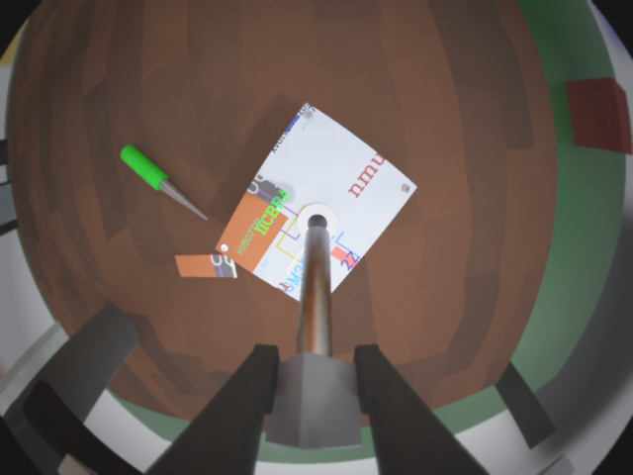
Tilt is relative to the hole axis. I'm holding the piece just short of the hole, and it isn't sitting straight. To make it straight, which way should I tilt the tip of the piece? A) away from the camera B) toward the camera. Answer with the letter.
A

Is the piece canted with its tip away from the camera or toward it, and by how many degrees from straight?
Tip toward the camera, 20°

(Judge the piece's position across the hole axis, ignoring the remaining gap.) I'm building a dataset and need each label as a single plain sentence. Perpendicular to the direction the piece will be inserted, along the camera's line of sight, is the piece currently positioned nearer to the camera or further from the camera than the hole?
It is positioned nearer to the camera.

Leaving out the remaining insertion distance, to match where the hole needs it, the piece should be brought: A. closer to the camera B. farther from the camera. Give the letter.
B

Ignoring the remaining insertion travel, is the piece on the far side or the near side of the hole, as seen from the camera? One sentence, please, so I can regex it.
It is on the near side.
